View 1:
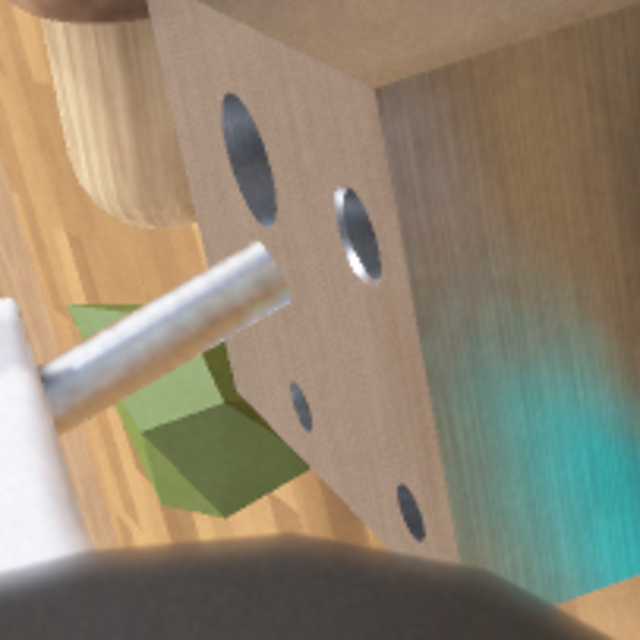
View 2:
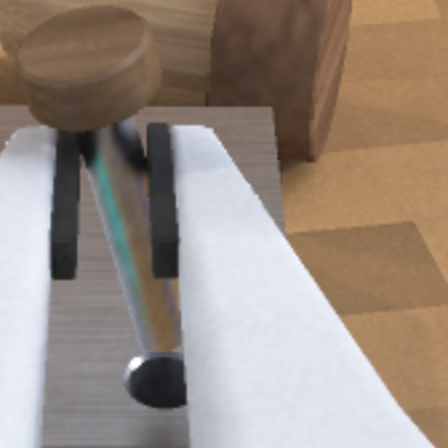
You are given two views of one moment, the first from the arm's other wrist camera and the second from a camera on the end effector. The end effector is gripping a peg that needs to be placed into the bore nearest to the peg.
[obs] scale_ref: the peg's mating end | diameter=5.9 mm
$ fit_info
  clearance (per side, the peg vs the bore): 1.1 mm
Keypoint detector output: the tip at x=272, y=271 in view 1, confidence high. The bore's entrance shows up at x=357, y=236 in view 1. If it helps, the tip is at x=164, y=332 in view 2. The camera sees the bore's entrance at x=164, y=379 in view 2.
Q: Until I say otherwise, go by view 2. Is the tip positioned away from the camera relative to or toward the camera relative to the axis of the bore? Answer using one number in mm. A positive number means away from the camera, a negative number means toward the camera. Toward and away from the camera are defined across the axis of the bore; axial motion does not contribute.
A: -1.2

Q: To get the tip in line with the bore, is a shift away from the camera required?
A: Yes

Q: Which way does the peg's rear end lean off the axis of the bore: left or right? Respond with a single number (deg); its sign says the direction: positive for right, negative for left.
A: -12.5

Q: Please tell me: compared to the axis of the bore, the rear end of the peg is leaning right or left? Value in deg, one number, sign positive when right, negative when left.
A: -12.5
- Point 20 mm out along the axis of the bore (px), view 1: x=135, y=310
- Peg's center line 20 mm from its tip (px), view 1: x=65, y=392
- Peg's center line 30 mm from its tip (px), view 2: x=100, y=107
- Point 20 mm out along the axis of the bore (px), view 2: x=166, y=240
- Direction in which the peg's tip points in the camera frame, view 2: [0.21, 0.77, 0.60]
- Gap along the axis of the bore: 8.2 mm
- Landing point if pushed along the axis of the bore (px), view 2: x=163, y=387
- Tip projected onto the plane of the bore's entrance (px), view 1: x=363, y=240
